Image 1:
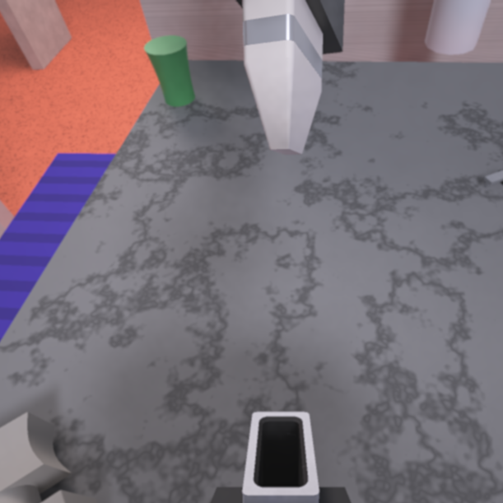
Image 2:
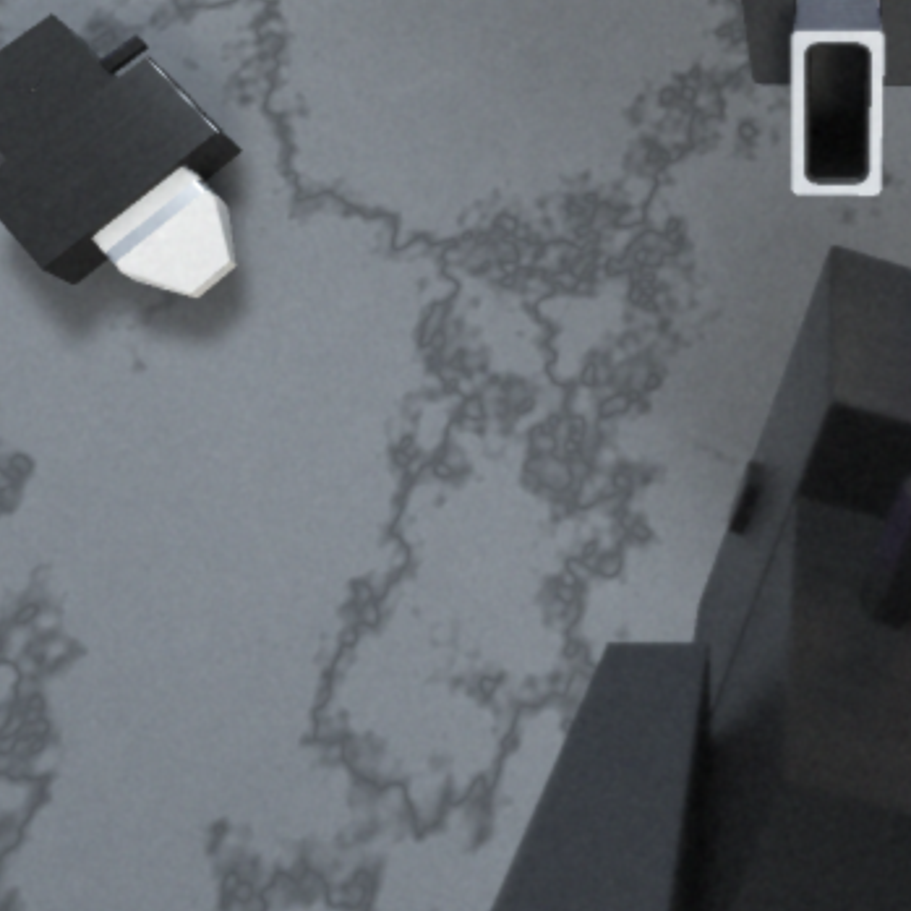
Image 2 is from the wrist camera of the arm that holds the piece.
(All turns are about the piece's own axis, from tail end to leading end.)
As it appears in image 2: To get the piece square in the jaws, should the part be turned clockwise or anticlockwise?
Anticlockwise
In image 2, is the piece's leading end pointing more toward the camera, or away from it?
Away
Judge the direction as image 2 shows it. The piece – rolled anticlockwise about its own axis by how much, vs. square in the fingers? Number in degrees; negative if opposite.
-18.2
